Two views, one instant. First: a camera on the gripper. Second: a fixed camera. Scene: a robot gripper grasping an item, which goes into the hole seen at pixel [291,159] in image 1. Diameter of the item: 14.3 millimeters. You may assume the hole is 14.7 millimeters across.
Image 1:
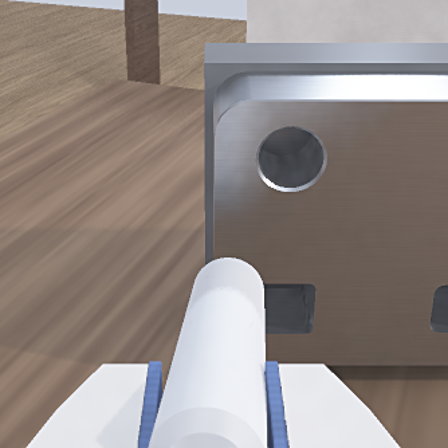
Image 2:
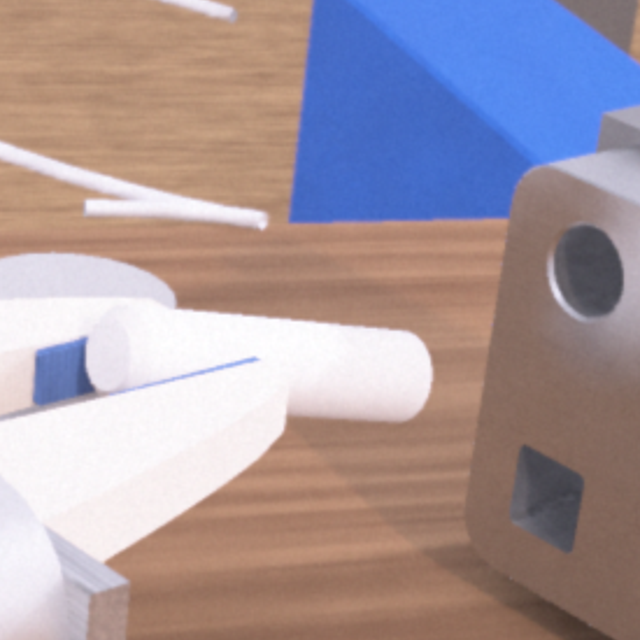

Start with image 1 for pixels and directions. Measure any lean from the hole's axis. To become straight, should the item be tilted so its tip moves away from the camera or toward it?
It should be tilted so its tip moves toward the camera.
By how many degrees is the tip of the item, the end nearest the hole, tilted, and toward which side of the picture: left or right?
2° to the right
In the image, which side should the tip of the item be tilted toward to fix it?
Left
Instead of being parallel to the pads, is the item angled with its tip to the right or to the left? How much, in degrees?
4 degrees right
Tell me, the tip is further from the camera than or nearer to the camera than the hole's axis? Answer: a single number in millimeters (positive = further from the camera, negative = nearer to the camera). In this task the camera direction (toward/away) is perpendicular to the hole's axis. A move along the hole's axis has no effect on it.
16.8
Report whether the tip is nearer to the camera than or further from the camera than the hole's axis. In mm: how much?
16.8 mm further
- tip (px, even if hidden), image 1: [229, 288]
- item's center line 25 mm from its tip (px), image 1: [222, 342]
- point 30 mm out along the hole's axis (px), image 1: [309, 226]
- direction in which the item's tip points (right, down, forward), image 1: [0.07, -0.11, 0.99]
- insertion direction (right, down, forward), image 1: [0.00, -0.36, 0.93]
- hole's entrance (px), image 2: [585, 272]
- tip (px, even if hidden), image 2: [407, 377]
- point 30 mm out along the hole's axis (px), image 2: [450, 307]
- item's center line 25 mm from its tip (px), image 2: [291, 368]
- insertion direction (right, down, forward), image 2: [0.72, -0.26, 0.64]
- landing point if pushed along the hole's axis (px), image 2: [502, 350]
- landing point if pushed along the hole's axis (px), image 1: [226, 234]
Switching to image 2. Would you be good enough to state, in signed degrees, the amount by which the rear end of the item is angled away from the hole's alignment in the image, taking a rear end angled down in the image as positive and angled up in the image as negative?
-14°
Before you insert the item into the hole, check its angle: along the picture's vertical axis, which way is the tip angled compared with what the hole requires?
Down
